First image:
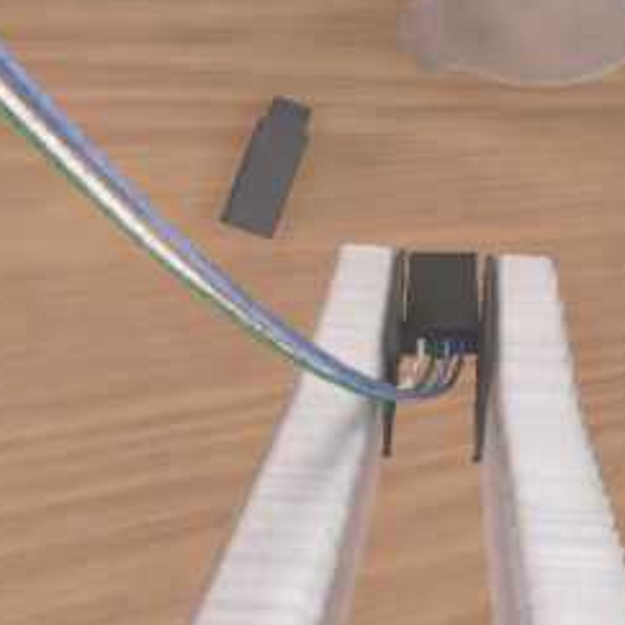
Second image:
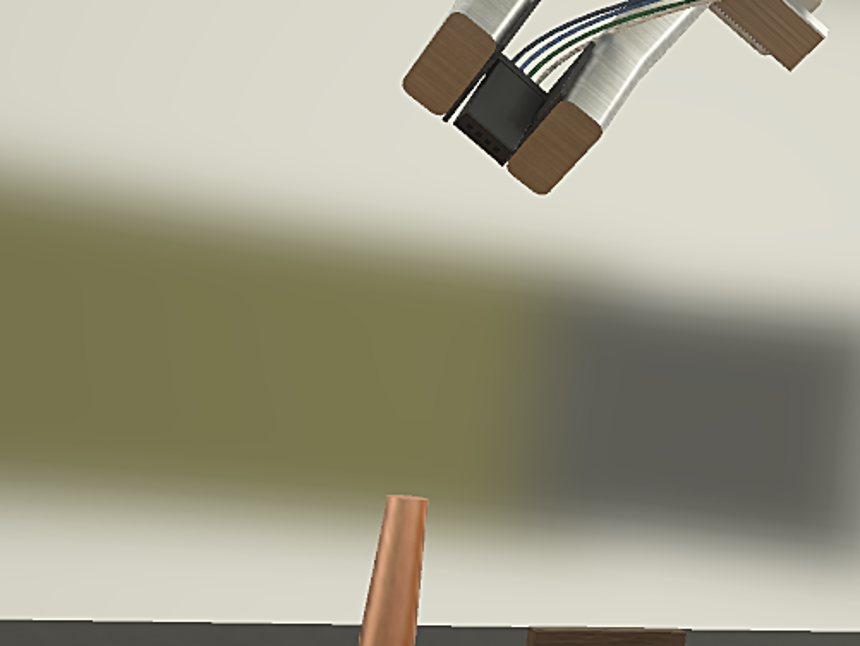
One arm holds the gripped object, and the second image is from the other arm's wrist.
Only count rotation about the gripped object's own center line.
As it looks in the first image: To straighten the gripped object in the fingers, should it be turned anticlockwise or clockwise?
clockwise

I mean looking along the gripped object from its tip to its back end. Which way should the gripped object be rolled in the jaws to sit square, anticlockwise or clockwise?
anticlockwise

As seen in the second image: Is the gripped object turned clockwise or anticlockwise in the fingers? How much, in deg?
4° clockwise

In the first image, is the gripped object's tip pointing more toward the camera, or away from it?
away
